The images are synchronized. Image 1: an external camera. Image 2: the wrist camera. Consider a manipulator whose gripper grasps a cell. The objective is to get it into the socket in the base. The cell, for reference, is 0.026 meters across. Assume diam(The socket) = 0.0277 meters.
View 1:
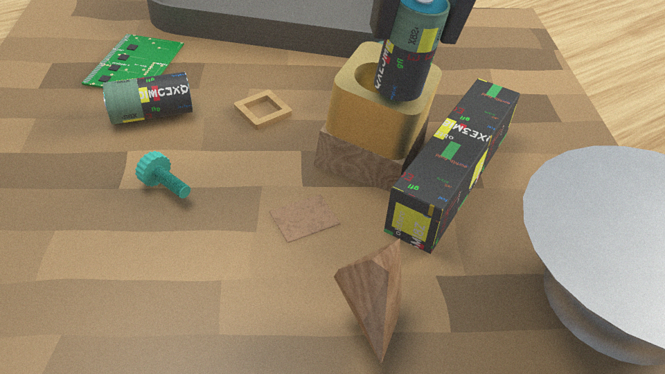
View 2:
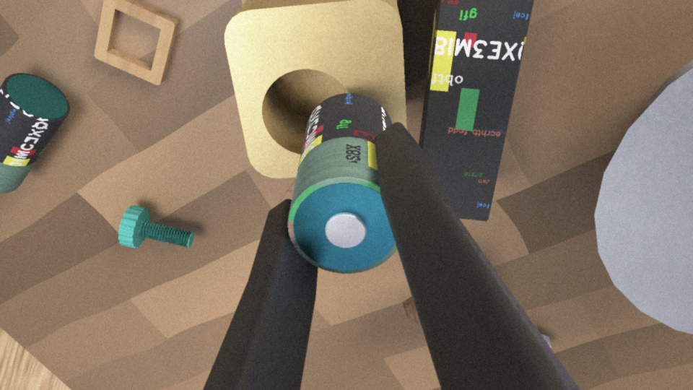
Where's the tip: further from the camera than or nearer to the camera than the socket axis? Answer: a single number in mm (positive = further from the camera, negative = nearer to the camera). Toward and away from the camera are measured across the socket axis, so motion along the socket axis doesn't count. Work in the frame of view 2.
3.2
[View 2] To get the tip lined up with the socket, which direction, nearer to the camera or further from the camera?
nearer
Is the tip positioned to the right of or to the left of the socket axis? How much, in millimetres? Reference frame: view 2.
right, 13.0 mm
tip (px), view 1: (397, 86)
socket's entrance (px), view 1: (379, 77)
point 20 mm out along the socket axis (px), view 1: (387, 46)
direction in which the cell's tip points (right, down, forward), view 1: [-0.15, 0.67, 0.72]
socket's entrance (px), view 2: (308, 114)
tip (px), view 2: (349, 133)
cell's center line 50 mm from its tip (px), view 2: (345, 228)
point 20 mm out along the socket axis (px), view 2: (302, 143)
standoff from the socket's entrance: 3.5 mm
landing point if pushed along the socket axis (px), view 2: (349, 129)
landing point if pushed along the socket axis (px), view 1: (396, 91)
